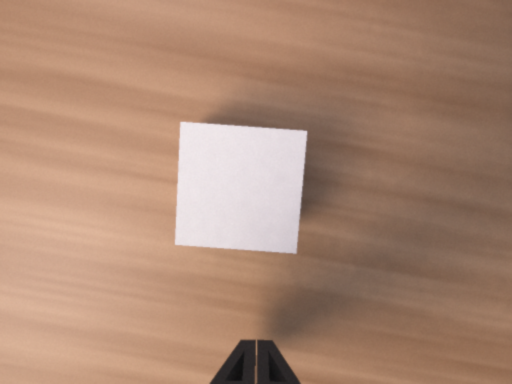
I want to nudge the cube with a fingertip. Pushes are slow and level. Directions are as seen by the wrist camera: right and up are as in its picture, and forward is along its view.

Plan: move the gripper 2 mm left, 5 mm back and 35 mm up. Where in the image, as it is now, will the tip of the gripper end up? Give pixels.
[246, 219]

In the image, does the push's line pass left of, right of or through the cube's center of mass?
Through it

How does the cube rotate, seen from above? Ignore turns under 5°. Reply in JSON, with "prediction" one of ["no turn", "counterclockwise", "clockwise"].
{"prediction": "no turn"}

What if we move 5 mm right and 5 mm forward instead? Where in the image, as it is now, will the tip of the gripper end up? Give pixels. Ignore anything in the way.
[273, 351]

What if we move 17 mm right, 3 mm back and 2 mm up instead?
[324, 354]
